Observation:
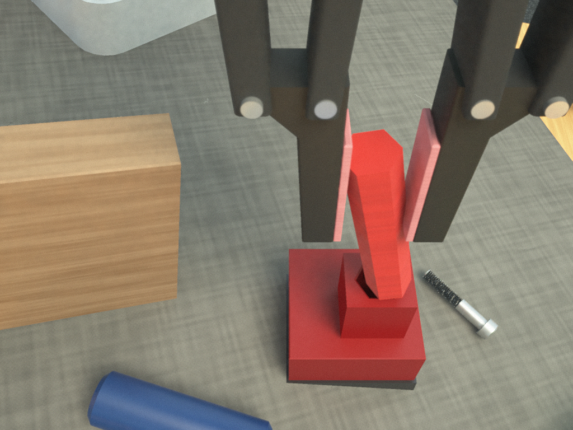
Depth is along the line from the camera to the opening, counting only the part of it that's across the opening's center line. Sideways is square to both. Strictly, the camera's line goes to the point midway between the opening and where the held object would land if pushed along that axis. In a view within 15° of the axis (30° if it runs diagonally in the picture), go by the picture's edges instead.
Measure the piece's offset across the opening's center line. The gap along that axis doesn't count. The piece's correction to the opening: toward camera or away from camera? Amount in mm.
Away from camera, 1.3 mm.
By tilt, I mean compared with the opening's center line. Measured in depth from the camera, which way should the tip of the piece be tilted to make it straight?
Toward the camera
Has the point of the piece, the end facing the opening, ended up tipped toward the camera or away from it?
Away from it
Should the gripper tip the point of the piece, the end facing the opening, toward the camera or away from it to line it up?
Toward the camera
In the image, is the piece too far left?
No
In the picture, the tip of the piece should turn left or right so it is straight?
left
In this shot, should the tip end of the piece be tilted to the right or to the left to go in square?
It should be tilted to the left.
